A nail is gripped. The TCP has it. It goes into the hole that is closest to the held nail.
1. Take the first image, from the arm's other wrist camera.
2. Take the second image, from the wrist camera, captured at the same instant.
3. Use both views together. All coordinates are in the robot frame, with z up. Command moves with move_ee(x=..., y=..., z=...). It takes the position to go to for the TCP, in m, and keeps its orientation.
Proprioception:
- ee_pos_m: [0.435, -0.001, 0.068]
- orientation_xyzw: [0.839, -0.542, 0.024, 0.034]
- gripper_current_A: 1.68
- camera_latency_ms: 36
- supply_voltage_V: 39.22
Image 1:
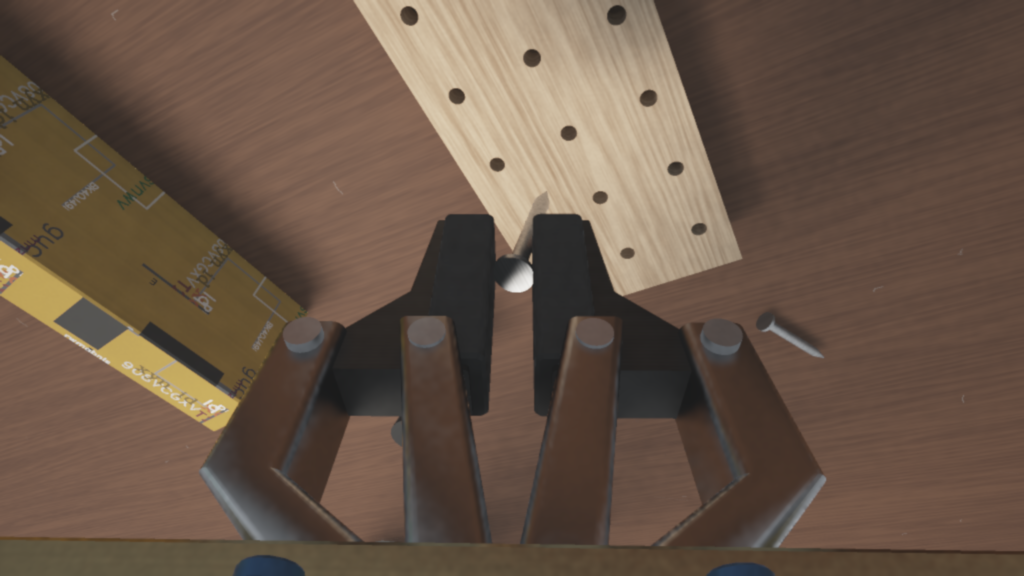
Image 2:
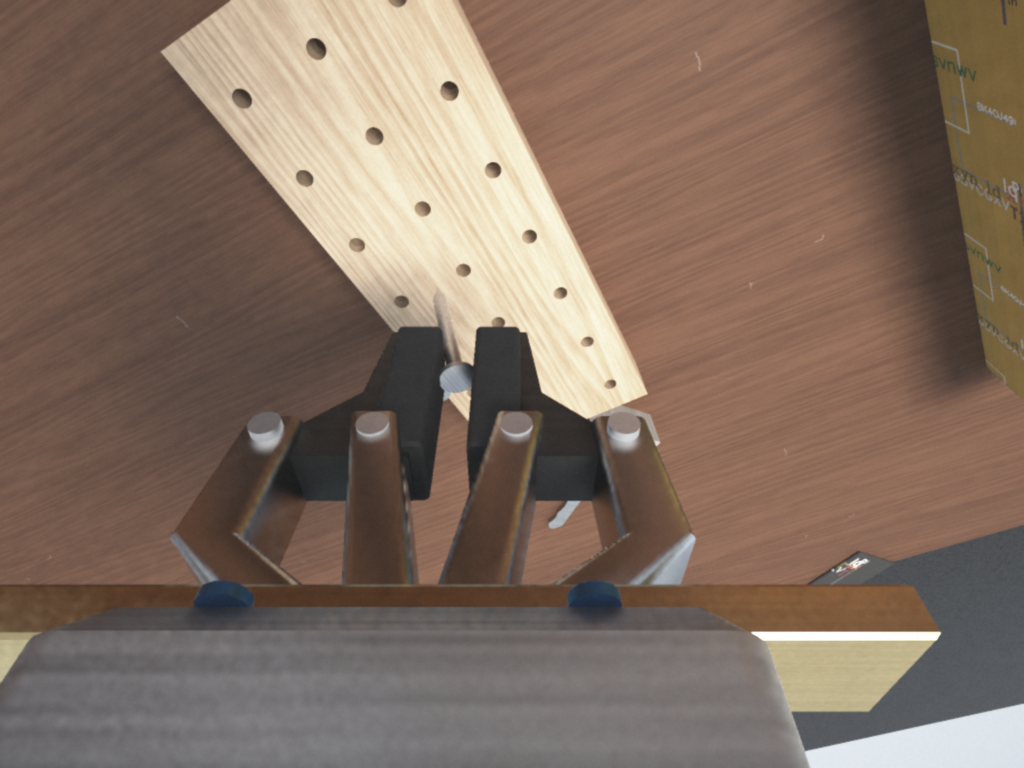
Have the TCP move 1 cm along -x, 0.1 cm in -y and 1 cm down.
move_ee(x=0.425, y=-0.002, z=0.058)
